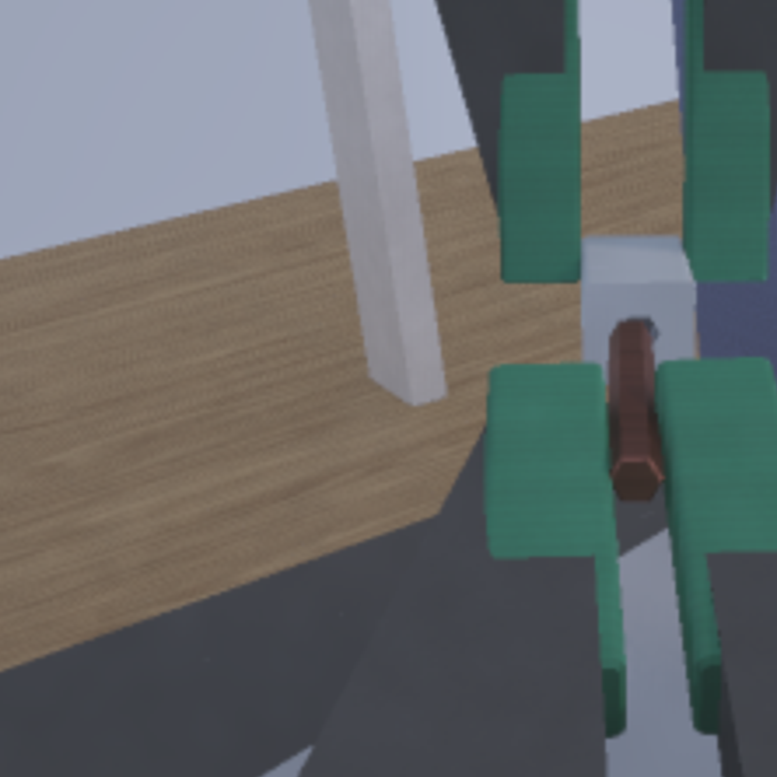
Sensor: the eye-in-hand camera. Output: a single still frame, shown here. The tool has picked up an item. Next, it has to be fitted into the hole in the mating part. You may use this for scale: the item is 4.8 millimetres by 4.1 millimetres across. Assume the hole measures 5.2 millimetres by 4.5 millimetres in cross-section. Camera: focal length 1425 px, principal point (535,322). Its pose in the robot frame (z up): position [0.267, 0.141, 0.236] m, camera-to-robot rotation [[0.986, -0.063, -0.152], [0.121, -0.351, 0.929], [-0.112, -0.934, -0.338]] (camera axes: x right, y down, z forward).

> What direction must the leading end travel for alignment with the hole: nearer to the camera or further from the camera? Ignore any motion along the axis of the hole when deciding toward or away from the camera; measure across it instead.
Further

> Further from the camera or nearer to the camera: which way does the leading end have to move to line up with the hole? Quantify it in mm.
6.1 mm further

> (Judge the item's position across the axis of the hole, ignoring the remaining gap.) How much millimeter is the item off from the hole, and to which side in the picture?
1.0 mm to the left

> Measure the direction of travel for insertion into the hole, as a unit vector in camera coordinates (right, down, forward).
[0.02, -0.30, 0.95]

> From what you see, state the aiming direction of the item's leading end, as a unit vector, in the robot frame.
[-0.07, 1.00, -0.05]

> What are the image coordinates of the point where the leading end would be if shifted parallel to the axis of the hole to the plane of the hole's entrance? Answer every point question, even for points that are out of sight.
(623,287)

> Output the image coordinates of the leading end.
(630,337)

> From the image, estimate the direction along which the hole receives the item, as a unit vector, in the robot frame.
[-0.10, 0.99, -0.05]

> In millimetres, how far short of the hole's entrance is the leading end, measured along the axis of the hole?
19.6 mm

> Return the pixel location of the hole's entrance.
(639,333)

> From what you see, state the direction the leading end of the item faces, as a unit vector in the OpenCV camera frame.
[0.05, -0.30, 0.95]

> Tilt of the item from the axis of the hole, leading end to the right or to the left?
Right

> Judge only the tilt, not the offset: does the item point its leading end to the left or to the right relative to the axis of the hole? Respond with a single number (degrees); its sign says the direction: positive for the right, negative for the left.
2

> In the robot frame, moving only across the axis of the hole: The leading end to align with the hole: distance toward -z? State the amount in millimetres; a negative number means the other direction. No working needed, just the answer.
6.1
